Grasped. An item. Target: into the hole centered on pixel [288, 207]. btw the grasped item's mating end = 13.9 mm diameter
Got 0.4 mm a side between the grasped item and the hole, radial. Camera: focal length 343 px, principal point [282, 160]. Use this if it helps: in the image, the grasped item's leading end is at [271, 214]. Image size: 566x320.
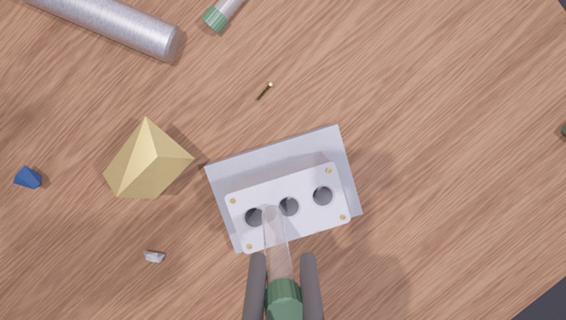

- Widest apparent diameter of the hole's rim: 21 px
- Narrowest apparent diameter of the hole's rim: 20 px
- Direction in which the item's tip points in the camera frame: [-0.09, -0.30, 0.95]
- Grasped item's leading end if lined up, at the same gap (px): [289, 210]
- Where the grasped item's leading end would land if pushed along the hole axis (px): [271, 211]
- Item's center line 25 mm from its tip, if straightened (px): [271, 227]
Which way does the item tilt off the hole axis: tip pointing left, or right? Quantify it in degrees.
2° left
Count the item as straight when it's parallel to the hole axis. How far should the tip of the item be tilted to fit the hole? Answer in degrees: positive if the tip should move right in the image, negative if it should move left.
+2°
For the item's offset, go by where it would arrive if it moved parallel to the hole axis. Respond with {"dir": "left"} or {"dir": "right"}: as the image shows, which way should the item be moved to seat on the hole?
{"dir": "right"}
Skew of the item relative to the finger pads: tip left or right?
Left
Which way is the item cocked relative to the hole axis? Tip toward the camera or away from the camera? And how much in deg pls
7° toward
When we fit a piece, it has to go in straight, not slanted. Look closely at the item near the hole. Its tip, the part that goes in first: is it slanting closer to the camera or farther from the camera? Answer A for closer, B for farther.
A
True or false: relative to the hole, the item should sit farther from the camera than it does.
False
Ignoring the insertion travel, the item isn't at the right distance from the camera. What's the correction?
Bring it closer to the camera.
